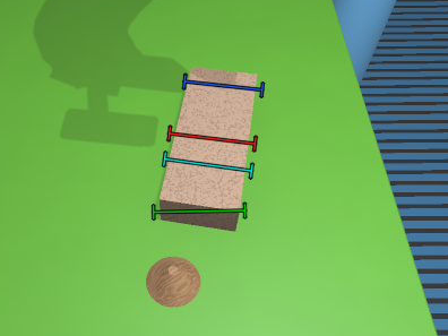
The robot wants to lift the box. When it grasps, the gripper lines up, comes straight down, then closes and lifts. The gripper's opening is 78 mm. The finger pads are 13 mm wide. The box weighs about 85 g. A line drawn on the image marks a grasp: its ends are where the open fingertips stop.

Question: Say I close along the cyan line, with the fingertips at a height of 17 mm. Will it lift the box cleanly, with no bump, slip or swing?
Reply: Yes
